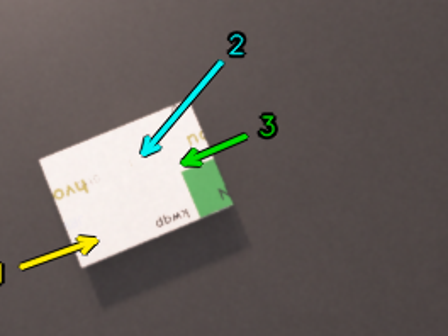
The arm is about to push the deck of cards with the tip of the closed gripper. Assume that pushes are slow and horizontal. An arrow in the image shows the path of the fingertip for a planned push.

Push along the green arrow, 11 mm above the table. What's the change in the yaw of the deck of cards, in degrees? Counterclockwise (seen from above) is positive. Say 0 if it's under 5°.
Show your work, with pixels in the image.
The push goes from (245, 136) to (184, 162).
In the image, it goes mostly left.
The center of mass is at (136, 183).
The push's line passes through the center of mass.
Pushing left, through the center of mass, slides it with almost no turn.
Answer: 0
